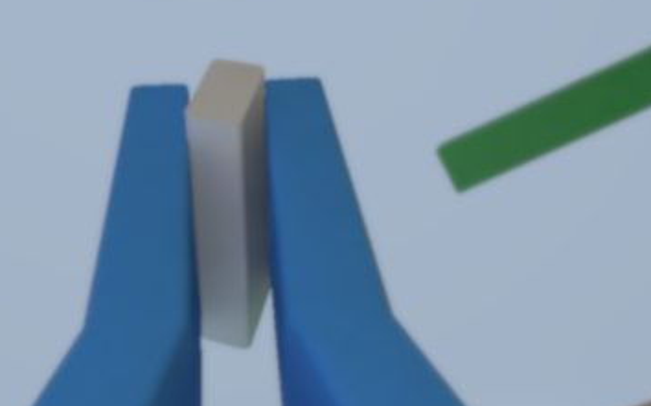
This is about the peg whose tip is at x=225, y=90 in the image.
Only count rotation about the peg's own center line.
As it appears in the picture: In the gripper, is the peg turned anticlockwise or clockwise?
Clockwise
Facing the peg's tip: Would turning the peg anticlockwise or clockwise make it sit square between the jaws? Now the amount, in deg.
Anticlockwise, 19°
